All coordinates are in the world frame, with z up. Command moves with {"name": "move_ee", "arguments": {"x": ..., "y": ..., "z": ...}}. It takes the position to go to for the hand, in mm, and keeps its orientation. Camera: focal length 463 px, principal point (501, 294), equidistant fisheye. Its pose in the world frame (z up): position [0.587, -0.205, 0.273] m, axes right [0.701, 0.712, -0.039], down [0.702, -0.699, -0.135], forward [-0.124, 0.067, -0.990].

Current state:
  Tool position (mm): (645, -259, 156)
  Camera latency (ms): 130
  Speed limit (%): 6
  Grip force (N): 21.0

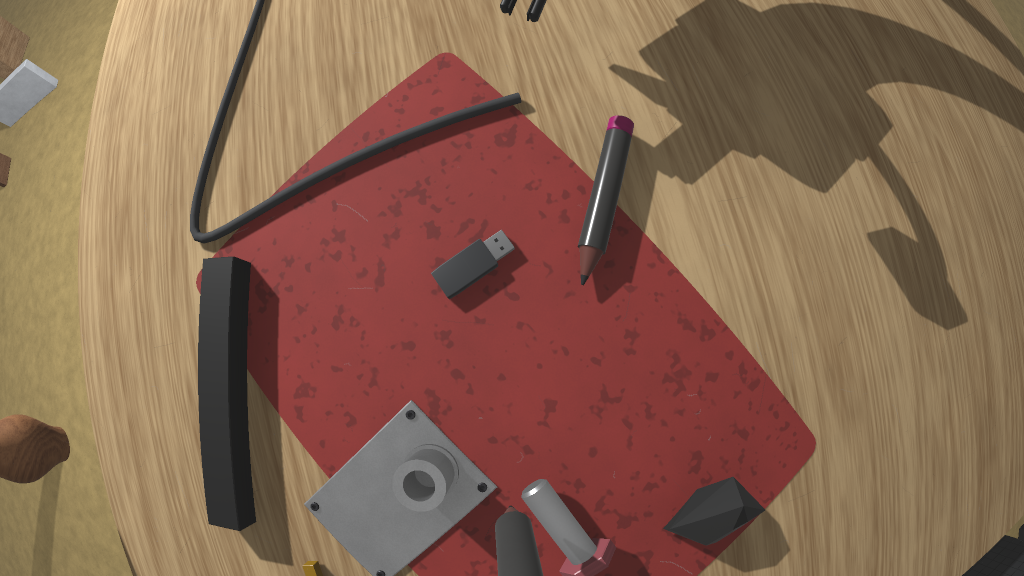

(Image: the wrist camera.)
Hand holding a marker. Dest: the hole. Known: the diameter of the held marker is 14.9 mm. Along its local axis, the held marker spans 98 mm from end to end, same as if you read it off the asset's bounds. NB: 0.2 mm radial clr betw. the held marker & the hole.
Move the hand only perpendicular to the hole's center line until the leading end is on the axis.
{"name": "move_ee", "arguments": {"x": 611, "y": -285, "z": 156}}
